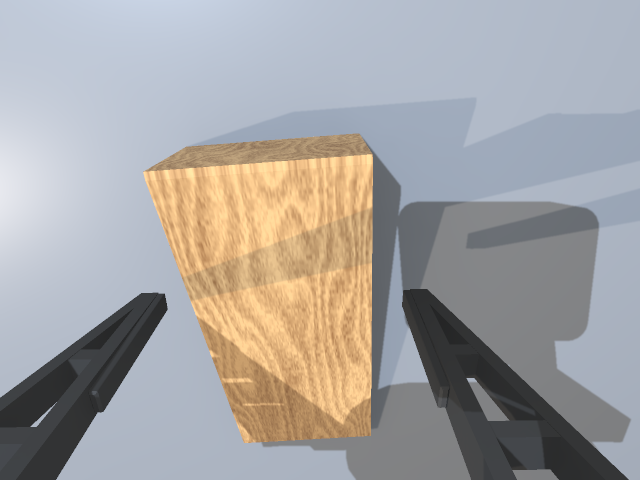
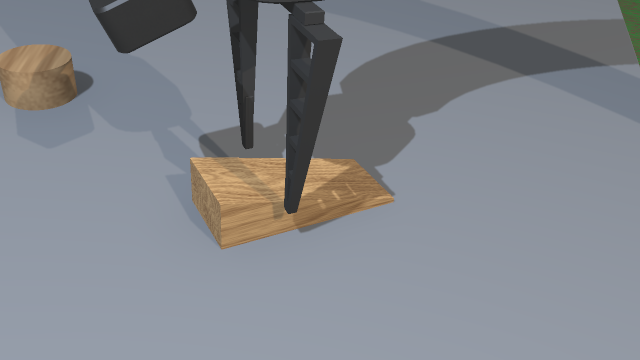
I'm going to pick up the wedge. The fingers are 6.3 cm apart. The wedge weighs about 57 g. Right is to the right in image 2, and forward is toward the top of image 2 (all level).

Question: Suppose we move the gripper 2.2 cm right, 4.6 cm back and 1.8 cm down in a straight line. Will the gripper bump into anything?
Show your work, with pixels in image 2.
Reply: Path of the gripper's tip: (267, 175) to (301, 253)
Height above the table: 2.3 cm to 0.5 cm
After 0.9 cm, a finger hits the wedge at (257, 158).
Answer: Yes.
